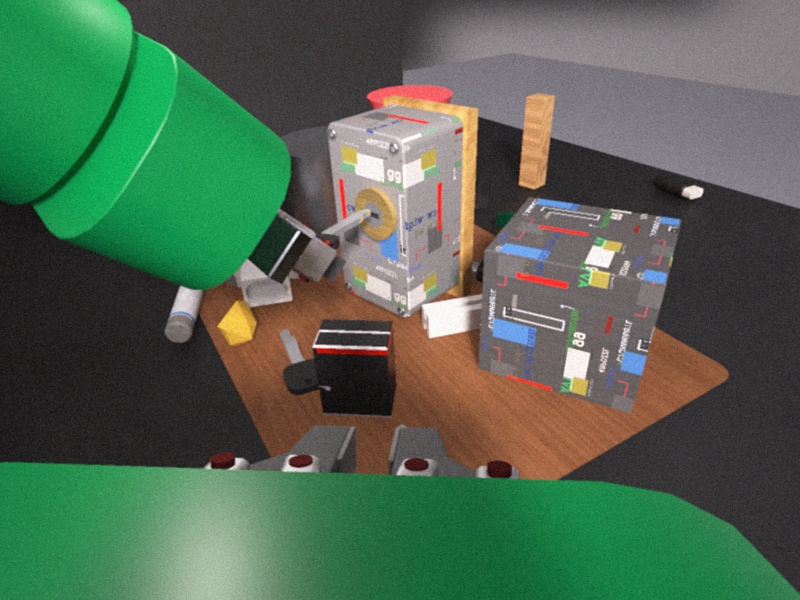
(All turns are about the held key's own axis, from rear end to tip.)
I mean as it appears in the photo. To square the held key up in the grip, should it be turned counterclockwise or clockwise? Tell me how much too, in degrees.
Clockwise, 13.6 deg
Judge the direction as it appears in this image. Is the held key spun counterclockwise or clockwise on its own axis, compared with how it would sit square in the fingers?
Counterclockwise
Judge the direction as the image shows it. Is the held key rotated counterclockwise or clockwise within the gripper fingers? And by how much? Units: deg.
Counterclockwise, 13.6 deg
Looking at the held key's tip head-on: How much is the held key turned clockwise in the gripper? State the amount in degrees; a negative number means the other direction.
13.6
